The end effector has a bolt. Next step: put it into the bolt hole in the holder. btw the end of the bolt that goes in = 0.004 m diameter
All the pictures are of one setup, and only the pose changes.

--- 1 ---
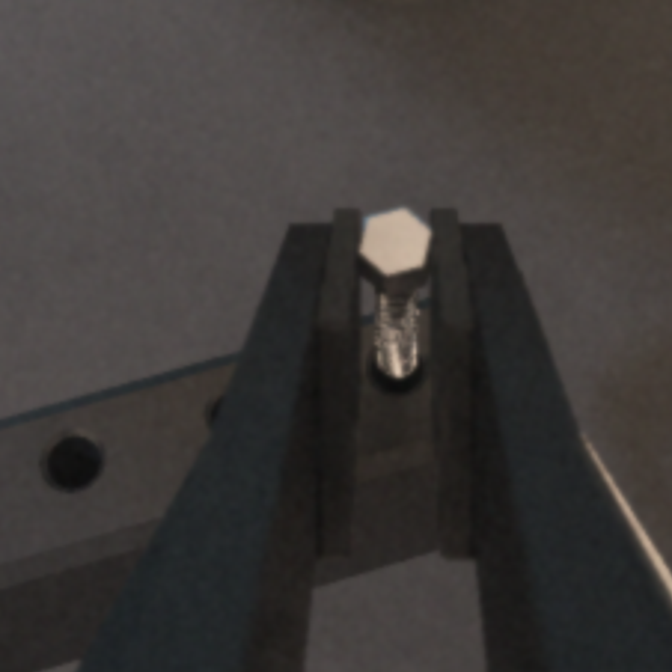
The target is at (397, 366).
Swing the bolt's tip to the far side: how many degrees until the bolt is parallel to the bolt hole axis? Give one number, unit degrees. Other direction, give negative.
-0.1
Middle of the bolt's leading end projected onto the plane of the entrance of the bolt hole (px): (397, 365)
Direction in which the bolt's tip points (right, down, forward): [0.01, 0.48, 0.88]

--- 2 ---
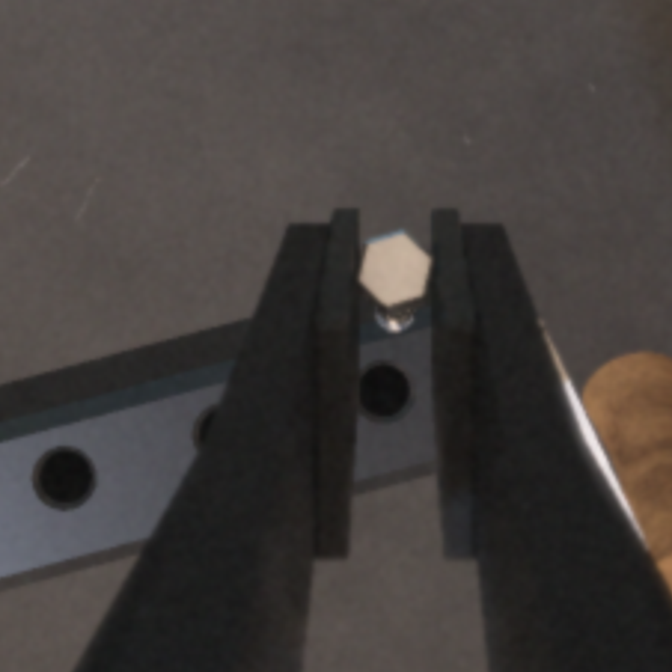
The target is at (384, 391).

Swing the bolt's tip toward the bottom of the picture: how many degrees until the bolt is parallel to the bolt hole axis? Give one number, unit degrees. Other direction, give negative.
-13.9
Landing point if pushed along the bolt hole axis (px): (394, 311)
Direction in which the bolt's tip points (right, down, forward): [0.00, 0.25, 0.97]

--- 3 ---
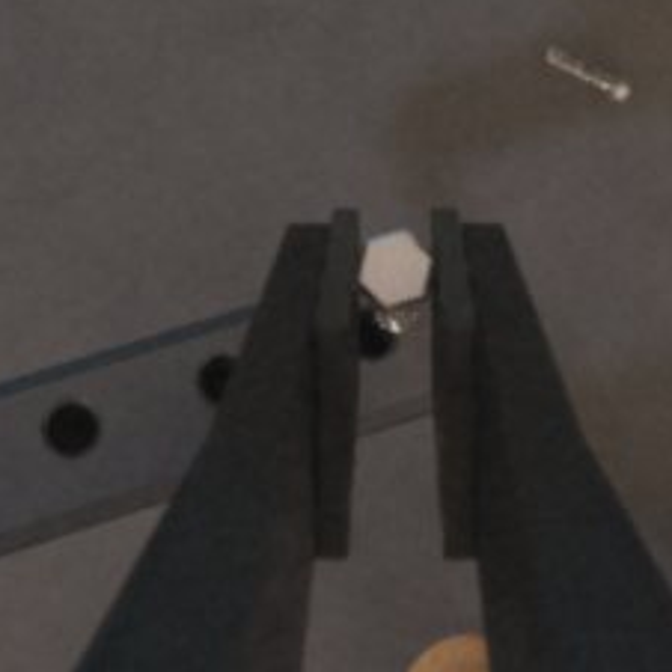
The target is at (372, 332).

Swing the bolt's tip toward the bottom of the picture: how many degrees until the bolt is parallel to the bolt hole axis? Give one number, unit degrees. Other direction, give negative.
0.6
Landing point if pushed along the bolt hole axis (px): (372, 331)
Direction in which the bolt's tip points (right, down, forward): [0.00, 0.25, 0.97]

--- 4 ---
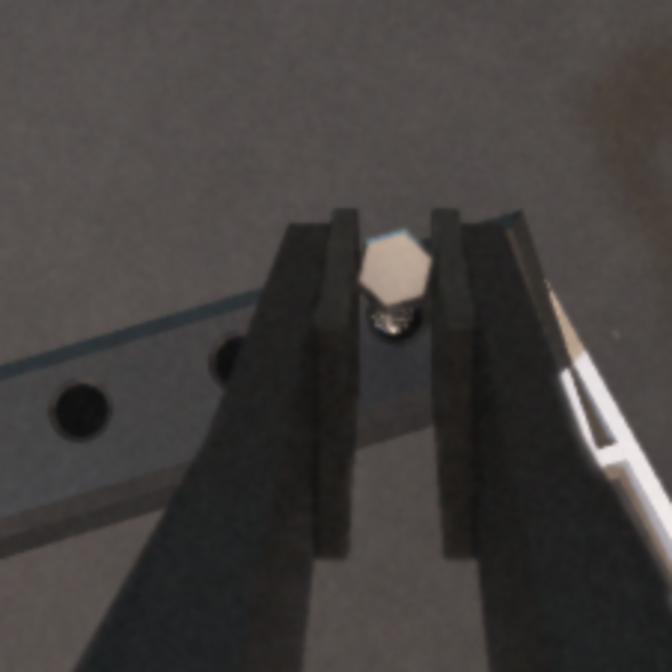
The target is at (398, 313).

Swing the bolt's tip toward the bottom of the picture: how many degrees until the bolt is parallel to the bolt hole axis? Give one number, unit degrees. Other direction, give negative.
-0.3
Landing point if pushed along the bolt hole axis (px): (392, 316)
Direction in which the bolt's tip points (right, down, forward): [-0.01, 0.25, 0.97]

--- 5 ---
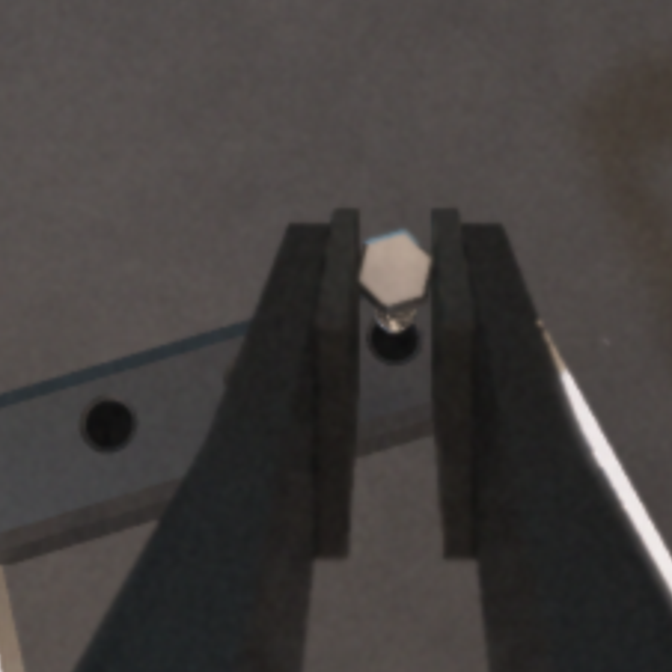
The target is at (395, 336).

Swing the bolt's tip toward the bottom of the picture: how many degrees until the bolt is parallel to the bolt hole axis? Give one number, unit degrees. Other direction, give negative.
0.0
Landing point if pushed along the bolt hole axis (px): (395, 336)
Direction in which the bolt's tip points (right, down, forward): [0.00, 0.25, 0.97]

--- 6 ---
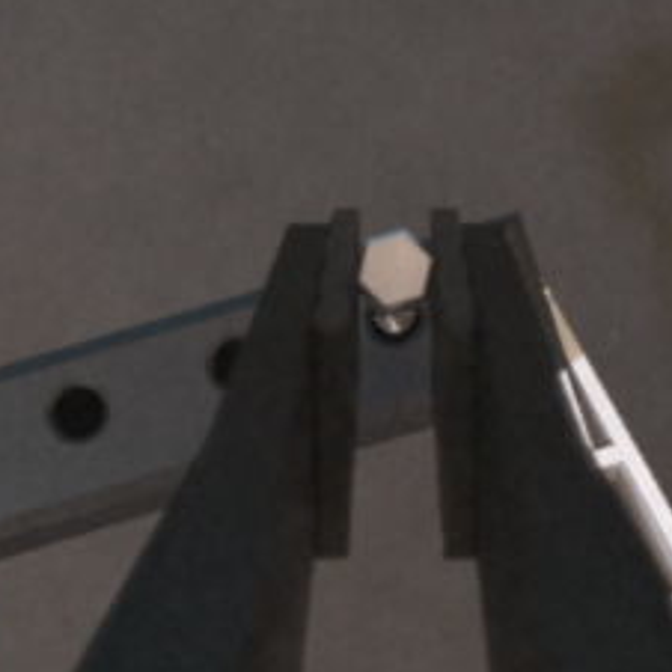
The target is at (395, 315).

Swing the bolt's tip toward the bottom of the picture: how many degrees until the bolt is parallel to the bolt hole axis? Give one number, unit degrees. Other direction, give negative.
0.0
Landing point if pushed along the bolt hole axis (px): (395, 315)
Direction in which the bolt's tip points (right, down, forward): [0.00, 0.25, 0.97]

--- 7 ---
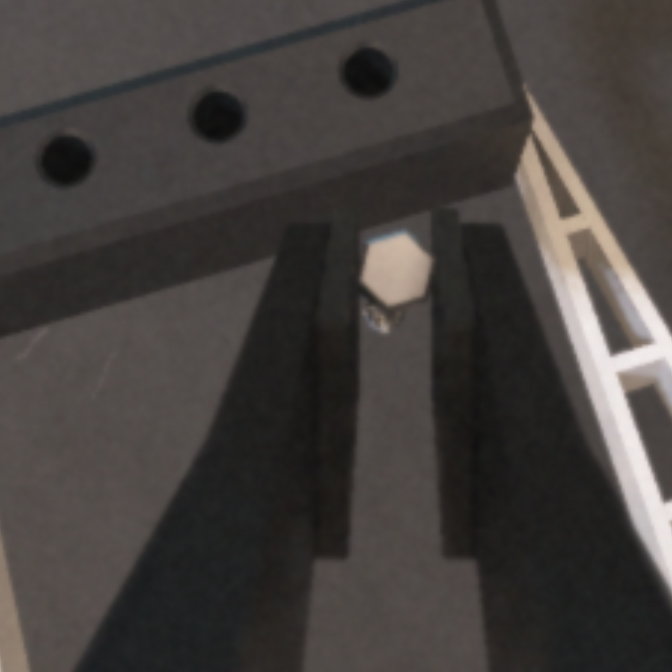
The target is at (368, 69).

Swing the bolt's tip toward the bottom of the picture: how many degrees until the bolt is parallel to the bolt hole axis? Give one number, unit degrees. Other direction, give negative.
0.1
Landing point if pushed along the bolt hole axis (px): (384, 317)
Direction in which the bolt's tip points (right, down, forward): [-0.04, 0.25, 0.97]
